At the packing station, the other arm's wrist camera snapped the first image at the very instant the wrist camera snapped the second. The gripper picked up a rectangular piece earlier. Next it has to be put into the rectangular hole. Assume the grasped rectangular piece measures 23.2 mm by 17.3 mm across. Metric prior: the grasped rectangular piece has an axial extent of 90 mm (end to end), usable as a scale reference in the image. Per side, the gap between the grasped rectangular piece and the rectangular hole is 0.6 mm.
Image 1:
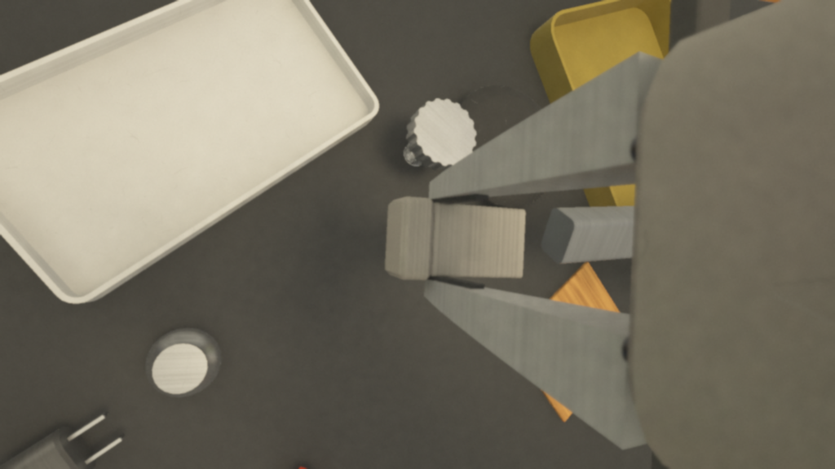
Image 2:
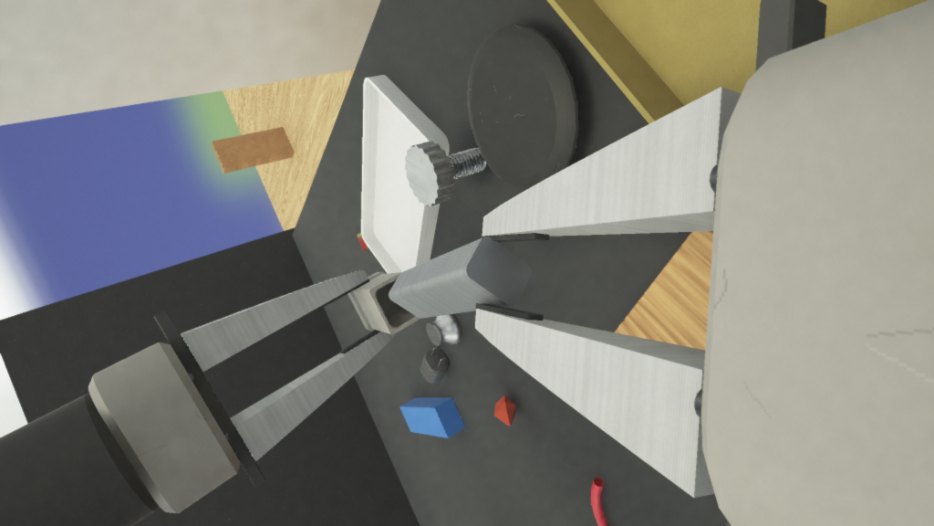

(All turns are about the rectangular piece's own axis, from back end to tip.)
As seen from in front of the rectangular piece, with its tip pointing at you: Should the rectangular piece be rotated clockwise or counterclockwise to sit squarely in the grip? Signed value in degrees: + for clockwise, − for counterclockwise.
29
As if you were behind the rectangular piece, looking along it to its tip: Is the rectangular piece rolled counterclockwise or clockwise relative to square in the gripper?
clockwise
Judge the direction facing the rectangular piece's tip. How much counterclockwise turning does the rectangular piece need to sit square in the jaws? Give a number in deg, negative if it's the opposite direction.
-29
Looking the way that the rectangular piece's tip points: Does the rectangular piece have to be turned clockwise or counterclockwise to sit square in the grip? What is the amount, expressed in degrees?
counterclockwise, 29°
